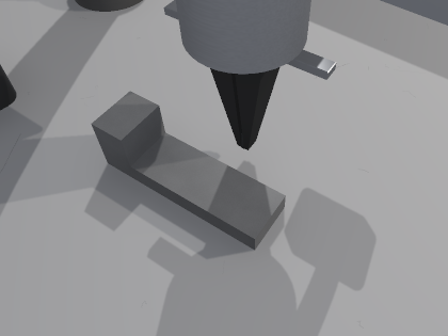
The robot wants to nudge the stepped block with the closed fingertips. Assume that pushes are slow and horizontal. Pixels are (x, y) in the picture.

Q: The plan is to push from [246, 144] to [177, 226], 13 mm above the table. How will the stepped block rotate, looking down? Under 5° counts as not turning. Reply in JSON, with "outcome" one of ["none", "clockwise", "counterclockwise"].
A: {"outcome": "clockwise"}
